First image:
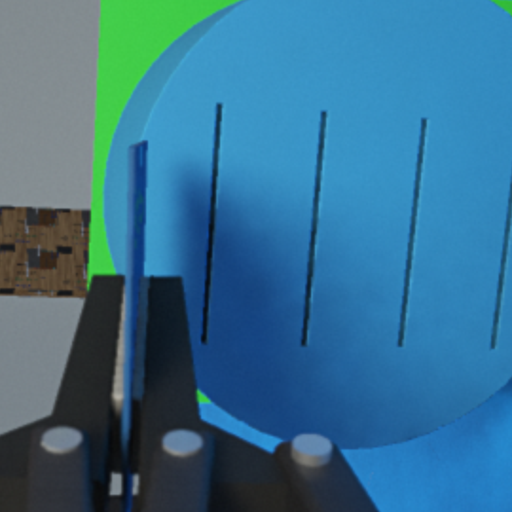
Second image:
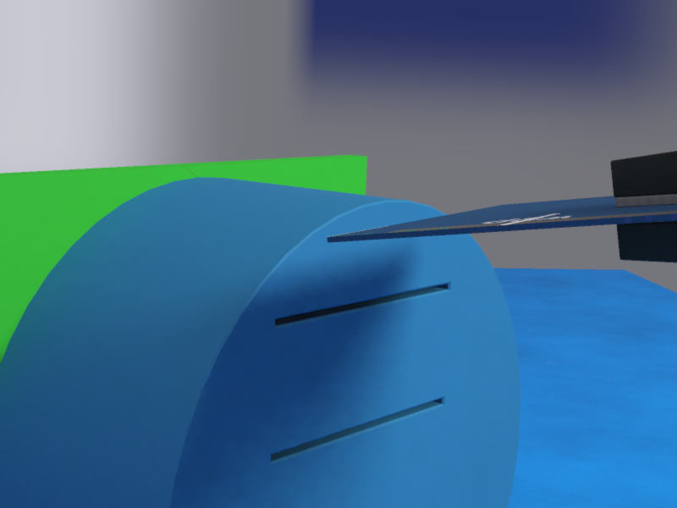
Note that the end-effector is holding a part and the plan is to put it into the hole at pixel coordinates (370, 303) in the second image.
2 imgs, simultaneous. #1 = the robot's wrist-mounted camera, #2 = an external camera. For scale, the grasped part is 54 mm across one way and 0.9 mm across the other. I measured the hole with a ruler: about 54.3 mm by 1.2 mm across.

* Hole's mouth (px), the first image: (211, 226)
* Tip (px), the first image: (142, 271)
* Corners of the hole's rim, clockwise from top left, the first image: (217, 109), (222, 109), (206, 338), (201, 338)
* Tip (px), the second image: (422, 221)
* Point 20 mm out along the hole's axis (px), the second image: (459, 319)
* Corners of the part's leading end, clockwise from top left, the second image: (331, 236), (498, 205), (498, 210), (332, 241)
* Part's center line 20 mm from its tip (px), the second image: (522, 214)
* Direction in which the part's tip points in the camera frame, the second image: [-0.78, 0.04, 0.62]
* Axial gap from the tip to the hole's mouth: 16.7 mm
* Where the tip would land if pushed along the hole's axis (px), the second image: (347, 211)
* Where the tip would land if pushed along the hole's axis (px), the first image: (131, 260)
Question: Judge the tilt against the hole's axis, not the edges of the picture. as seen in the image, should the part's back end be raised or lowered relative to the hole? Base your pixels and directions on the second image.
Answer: it should be lowered.
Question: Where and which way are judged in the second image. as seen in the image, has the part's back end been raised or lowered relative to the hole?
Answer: it's been raised.
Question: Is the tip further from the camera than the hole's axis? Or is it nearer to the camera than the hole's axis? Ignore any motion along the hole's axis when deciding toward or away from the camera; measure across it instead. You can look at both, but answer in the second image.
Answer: Nearer
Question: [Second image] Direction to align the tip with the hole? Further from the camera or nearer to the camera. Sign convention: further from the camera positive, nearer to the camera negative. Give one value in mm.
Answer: +11.8
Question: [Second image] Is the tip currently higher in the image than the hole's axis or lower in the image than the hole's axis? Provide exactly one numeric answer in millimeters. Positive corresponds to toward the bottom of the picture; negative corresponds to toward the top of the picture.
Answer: -16.1
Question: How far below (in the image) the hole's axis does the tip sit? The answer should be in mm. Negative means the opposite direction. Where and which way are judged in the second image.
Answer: -16.1
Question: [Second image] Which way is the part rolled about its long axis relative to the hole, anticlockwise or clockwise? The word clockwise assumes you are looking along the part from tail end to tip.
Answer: Anticlockwise
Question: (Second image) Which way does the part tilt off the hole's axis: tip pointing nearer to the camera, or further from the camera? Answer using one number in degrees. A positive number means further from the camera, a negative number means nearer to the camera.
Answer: +2
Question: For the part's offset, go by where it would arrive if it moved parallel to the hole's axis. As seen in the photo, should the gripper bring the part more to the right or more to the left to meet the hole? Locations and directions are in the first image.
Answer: It should bring it more to the right.
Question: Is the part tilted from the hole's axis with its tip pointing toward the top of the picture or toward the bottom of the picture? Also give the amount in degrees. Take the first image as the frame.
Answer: Down, 1 degree
